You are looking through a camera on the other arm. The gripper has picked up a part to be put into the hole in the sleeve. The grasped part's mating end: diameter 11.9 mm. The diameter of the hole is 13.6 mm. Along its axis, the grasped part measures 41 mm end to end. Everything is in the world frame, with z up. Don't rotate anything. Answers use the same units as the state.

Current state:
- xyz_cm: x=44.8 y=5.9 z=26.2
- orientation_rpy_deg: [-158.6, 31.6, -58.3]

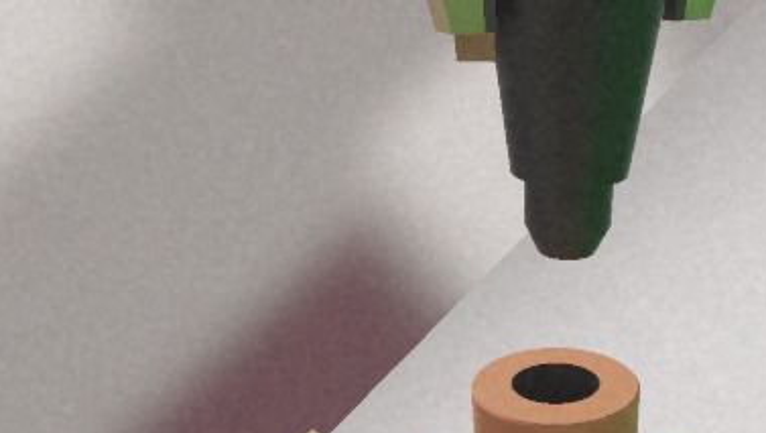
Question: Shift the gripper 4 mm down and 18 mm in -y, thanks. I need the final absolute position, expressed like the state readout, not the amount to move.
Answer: x=44.8 y=4.1 z=25.8
